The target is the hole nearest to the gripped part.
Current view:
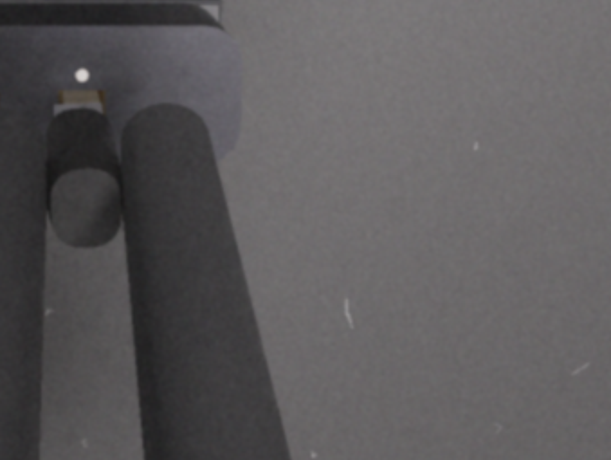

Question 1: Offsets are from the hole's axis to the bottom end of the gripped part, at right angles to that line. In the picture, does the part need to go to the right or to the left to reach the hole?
It needs to go to the right.
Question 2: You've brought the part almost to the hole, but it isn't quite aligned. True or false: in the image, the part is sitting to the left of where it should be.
True
